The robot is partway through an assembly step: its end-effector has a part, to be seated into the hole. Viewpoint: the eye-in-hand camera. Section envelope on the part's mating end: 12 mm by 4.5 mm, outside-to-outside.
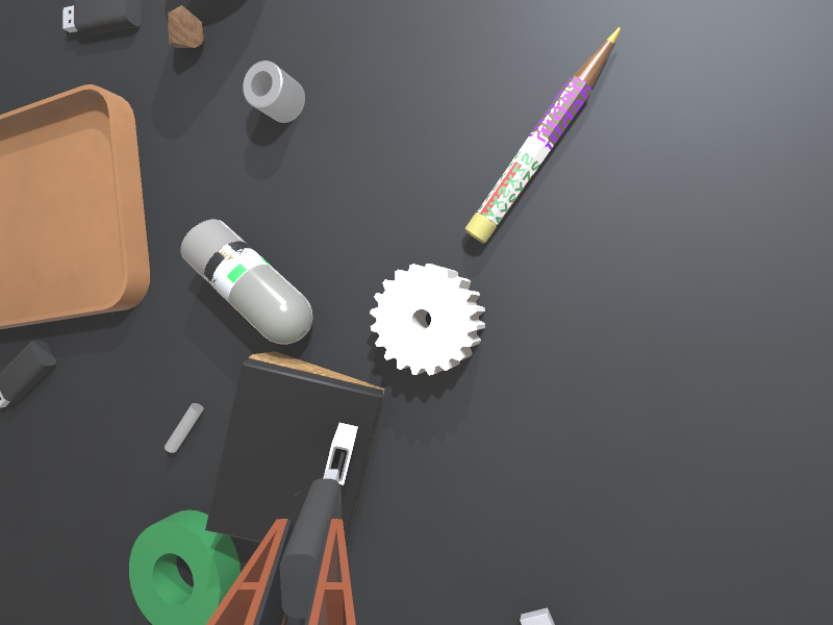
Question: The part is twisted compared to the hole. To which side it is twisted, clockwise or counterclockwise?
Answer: Counterclockwise

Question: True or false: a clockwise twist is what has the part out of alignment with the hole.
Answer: False

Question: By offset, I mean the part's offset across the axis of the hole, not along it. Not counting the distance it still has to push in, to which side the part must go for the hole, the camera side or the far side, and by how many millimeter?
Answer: To the far side, 0.9 mm.

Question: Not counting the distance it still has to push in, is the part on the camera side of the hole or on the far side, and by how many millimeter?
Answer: On the camera side, 0.9 mm.

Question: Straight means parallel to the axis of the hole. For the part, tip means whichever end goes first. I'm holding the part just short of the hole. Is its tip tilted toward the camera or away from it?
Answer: Toward the camera.

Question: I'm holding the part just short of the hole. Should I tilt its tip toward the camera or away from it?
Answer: Away from the camera.
